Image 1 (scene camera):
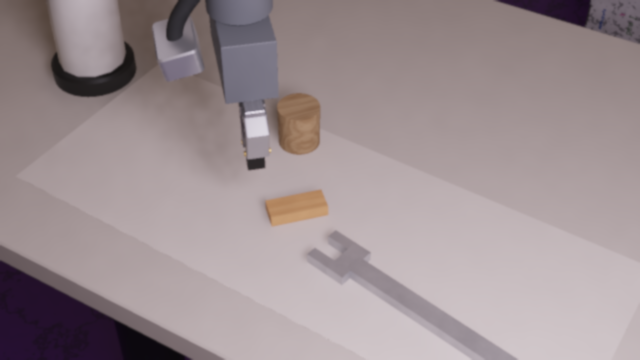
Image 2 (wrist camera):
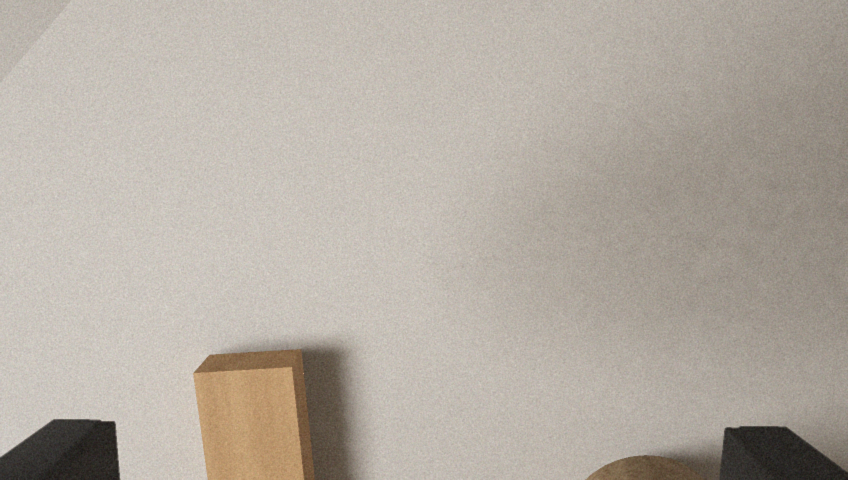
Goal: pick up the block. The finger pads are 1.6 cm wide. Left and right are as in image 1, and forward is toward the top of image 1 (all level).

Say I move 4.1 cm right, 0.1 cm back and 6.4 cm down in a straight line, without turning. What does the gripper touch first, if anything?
The cylinder
